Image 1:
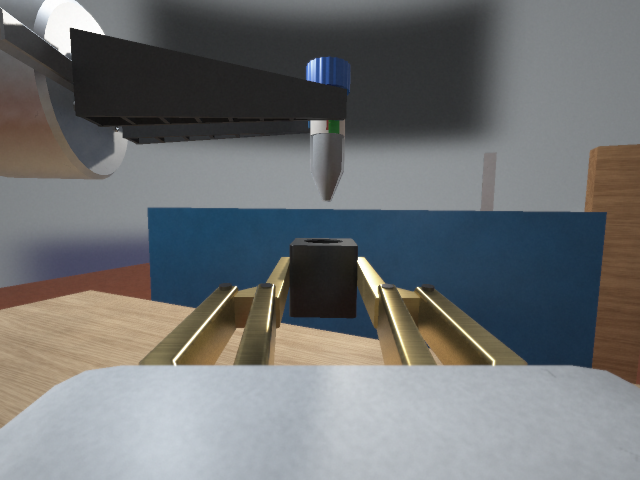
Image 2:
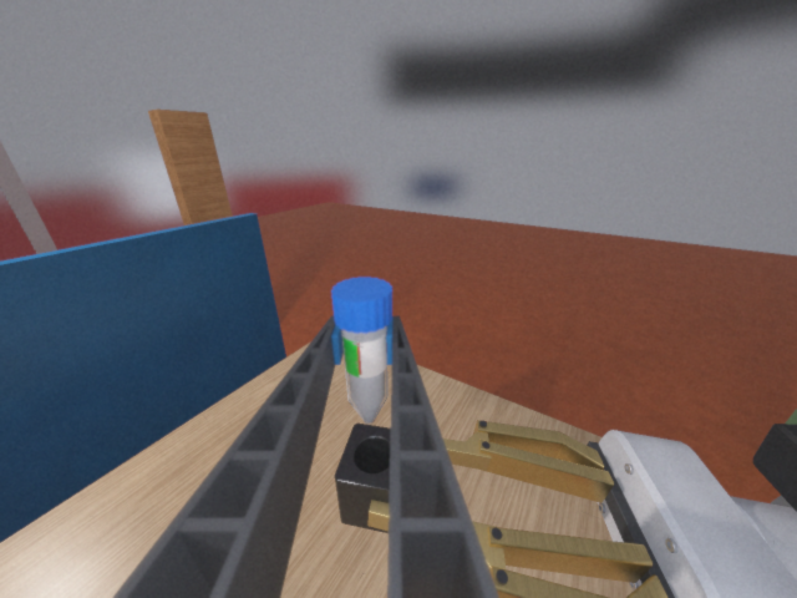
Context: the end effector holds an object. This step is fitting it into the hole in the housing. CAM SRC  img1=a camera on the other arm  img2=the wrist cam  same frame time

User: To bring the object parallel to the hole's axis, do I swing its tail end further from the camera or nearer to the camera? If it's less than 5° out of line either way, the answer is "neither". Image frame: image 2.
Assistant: neither
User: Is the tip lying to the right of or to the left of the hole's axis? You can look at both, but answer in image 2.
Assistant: left
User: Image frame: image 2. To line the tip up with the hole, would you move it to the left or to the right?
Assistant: right
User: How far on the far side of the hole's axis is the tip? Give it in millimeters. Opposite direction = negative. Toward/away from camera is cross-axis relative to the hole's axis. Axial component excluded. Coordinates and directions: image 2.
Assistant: 2.0
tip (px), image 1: (326, 201)
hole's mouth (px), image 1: (323, 241)
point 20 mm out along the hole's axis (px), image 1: (323, 204)
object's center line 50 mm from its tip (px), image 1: (328, 106)
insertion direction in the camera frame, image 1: [-0.01, 0.99, 0.11]
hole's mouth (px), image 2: (374, 453)
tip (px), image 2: (369, 420)
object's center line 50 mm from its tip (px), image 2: (364, 333)
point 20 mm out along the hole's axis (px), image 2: (372, 425)
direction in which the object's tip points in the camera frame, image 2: [0.00, 0.89, 0.45]
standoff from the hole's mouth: 21.4 mm
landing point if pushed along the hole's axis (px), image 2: (370, 450)
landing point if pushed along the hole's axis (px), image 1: (326, 240)
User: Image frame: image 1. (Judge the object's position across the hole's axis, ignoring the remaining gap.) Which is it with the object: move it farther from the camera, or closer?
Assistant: Move it closer to the camera, 2.1 mm.
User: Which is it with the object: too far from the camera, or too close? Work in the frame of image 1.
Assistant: Too far from the camera, 2.1 mm.
